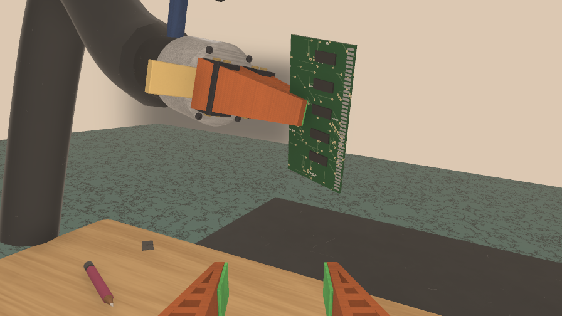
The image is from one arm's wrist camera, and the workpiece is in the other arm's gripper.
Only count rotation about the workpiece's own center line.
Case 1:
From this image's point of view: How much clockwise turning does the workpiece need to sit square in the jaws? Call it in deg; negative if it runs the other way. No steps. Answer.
18
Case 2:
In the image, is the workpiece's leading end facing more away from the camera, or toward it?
Toward
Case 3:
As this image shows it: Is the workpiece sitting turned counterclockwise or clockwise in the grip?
Counterclockwise
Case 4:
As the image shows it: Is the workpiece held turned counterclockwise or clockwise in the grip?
Counterclockwise
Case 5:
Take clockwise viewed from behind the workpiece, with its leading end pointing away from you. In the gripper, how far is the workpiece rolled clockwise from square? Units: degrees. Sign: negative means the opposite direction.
18
